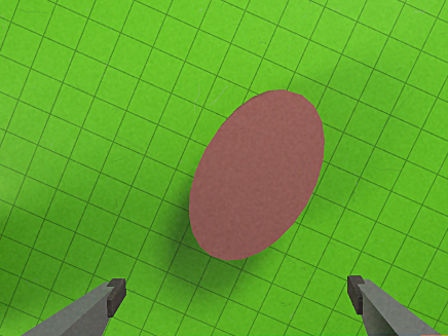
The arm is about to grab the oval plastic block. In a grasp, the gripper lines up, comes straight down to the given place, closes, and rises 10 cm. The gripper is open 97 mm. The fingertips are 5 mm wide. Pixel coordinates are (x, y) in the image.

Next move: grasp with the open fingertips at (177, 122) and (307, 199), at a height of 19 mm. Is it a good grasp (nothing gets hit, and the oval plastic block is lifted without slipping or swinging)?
Yes.
